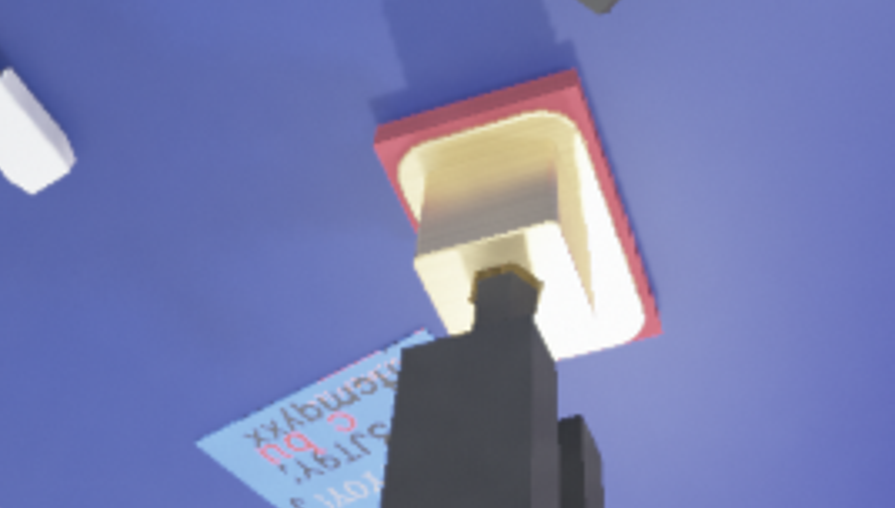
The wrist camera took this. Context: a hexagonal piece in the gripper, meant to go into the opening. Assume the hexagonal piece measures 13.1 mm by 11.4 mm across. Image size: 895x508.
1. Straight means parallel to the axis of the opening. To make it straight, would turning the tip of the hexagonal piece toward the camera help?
Yes

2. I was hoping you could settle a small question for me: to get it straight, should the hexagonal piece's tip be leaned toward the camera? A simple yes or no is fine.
Yes
